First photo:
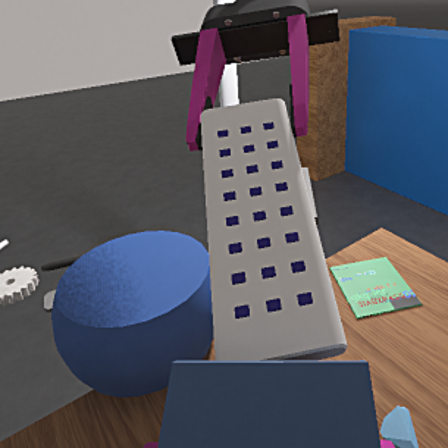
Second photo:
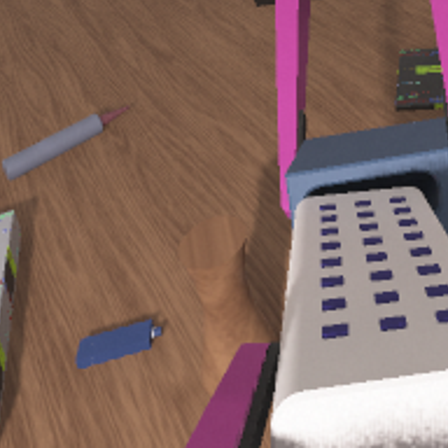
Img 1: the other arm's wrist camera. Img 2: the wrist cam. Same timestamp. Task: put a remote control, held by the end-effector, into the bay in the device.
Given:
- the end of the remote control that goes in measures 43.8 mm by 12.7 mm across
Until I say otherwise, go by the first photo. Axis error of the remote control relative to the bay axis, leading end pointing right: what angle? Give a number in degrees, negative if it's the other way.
9.5
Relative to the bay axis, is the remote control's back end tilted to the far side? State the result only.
No
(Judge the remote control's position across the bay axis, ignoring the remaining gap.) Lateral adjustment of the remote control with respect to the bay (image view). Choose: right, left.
Left
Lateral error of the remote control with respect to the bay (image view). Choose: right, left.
Right
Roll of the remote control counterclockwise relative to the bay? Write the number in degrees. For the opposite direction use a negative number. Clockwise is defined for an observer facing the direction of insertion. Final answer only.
-5.7
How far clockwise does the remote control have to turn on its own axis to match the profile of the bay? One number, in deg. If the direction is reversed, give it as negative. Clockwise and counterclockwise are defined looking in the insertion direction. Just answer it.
-5.7
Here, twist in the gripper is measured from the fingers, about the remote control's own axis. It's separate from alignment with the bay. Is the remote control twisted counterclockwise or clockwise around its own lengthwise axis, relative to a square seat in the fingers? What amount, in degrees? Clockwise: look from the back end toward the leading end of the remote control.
Counterclockwise, 5.7 deg
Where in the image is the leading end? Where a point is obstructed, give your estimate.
[283, 363]
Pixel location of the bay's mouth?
[271, 375]
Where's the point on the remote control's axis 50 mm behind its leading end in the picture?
[262, 230]
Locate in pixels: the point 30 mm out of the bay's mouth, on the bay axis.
[272, 287]
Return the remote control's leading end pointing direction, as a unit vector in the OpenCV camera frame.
[0.18, 0.75, -0.64]
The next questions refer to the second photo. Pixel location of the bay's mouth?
[372, 203]
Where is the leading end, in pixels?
[360, 211]
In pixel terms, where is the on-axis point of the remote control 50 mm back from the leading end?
[372, 264]
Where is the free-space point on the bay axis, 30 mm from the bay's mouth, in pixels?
[365, 243]
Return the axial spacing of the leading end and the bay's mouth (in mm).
3.7 mm
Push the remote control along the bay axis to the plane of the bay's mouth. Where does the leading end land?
[361, 206]
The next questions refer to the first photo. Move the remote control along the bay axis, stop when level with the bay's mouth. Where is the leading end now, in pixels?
[283, 375]
